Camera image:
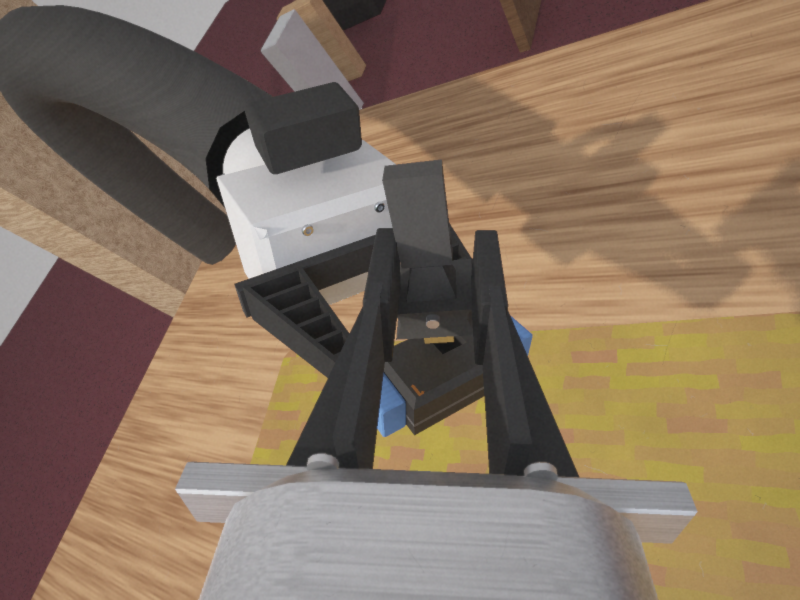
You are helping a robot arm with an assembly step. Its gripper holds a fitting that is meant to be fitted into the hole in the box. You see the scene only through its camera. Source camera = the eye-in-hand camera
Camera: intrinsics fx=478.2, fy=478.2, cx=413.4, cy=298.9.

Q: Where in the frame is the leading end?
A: (439, 332)

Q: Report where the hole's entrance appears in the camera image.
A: (446, 339)

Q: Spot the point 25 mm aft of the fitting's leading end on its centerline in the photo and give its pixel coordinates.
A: (430, 279)

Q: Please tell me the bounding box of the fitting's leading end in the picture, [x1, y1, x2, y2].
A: [425, 321, 453, 343]

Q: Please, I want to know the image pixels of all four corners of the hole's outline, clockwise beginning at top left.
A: (425, 336), (449, 325), (467, 342), (442, 354)

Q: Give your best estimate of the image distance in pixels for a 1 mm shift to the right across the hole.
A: 2.9

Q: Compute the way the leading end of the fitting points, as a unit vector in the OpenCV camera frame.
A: [0.15, 0.69, 0.71]

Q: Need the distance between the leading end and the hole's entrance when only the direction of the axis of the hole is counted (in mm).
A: 5

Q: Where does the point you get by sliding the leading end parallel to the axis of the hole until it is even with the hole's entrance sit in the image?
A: (439, 342)

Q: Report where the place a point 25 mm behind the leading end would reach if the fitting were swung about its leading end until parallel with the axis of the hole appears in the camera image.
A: (441, 274)

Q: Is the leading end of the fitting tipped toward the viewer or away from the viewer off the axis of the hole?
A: Away

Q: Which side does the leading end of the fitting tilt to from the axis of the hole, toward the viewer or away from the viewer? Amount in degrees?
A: 5.2° away

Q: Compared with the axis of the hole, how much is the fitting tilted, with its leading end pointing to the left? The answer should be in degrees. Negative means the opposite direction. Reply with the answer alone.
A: -7.4

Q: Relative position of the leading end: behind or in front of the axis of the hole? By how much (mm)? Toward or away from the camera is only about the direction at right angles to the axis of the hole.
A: 2 mm in front

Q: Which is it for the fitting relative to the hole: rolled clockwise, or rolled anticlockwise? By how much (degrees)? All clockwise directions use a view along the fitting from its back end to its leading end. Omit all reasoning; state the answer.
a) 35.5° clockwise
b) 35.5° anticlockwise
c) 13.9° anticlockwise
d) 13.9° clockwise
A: a

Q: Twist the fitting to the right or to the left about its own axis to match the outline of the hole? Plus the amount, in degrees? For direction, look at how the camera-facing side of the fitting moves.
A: 35.5° right
